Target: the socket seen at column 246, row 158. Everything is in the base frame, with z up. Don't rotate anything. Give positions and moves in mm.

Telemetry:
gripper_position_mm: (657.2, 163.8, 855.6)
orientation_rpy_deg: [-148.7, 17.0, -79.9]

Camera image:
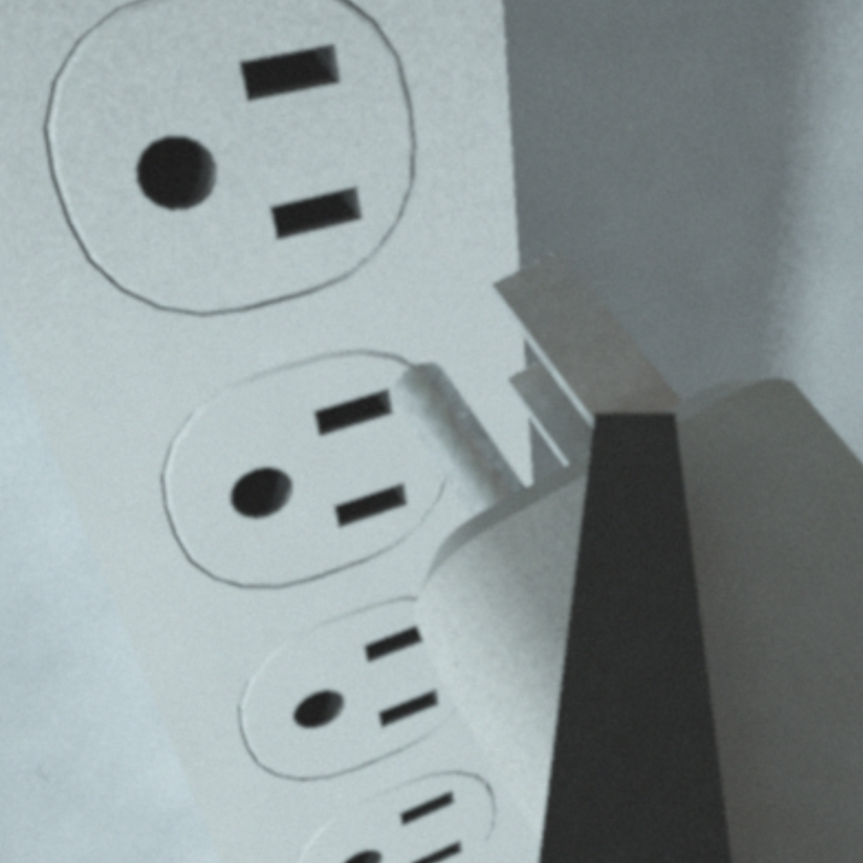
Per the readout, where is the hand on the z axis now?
855.6
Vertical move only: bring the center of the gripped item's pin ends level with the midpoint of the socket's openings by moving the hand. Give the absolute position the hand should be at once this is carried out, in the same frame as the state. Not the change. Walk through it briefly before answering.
Now at (657.2, 163.8, 855.6)
Move by (0.0, 0.0, -22.3)
x: 657.2 + 0.0 = 657.2
y: 163.8 + 0.0 = 163.8
z: 855.6 - 22.3 = 833.3
So: (657.2, 163.8, 833.3)
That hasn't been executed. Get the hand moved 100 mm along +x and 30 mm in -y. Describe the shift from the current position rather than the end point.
(100.0, -30.0, 0.0)
